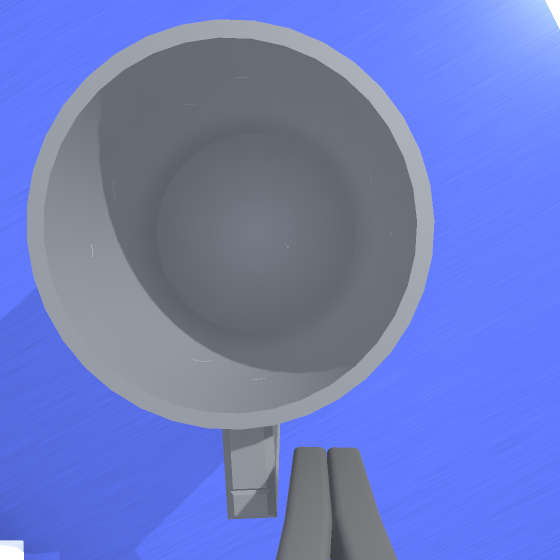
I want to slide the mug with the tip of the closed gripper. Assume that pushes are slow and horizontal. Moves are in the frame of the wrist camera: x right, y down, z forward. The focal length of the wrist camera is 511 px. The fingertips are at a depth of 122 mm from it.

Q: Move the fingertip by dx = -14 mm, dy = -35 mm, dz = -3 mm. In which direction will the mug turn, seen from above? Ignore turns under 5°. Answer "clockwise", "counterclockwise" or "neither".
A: neither

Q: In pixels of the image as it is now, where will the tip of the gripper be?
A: [267, 326]

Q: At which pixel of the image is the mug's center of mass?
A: [250, 252]
